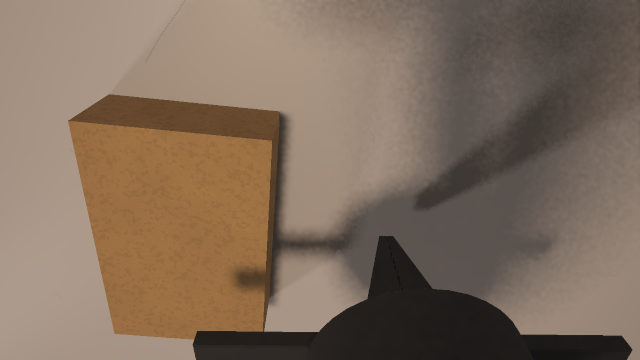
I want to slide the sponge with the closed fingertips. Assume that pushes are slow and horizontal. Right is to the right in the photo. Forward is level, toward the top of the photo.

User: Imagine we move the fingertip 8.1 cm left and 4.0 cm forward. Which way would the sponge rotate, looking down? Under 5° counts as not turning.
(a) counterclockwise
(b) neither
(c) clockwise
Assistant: a
